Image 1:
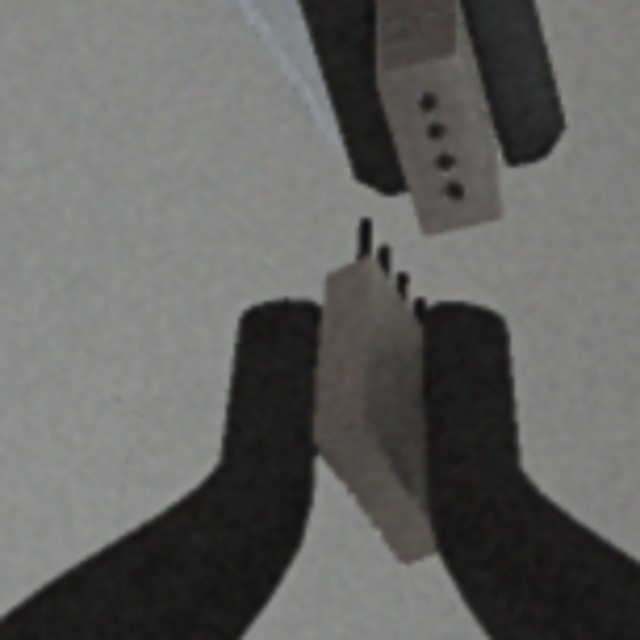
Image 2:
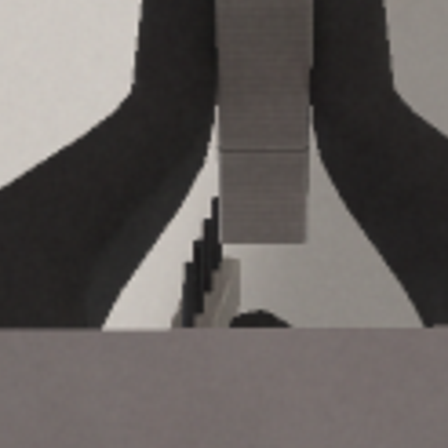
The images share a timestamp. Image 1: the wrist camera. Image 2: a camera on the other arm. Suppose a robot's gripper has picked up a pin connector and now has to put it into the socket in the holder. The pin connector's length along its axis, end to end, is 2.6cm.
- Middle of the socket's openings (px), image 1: (441, 148)
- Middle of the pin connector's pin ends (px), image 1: (393, 263)
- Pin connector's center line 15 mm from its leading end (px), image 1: (387, 391)
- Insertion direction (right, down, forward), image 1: [0.00, -0.47, 0.88]
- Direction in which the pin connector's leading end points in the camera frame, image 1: [0.02, -0.51, 0.86]
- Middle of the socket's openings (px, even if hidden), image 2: (263, 180)
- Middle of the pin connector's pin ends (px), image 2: (203, 232)
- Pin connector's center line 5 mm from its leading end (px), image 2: (202, 279)
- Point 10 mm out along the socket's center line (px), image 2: (263, 283)
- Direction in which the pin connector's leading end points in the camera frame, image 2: [0.05, -0.87, -0.49]
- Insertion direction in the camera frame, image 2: [0.01, -0.89, -0.46]
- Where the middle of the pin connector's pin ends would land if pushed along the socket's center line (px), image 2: (201, 148)
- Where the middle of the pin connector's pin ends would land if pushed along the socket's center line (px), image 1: (393, 207)
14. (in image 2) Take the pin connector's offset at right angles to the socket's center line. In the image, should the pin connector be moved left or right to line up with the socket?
Right
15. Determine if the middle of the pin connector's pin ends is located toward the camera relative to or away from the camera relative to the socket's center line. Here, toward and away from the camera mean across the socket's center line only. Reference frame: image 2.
Away
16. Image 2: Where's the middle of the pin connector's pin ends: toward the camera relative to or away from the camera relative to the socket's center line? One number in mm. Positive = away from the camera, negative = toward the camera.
4.0
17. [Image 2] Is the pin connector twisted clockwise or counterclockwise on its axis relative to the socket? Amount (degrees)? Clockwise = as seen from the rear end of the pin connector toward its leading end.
14.9° counterclockwise
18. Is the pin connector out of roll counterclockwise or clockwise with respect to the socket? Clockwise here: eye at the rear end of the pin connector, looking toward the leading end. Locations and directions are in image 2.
Counterclockwise
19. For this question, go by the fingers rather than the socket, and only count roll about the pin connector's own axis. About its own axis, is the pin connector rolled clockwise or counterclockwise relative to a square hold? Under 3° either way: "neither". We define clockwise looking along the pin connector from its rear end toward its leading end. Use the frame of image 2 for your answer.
Counterclockwise
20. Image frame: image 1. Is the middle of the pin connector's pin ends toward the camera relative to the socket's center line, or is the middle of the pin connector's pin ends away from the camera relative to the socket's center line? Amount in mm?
4.9 mm away
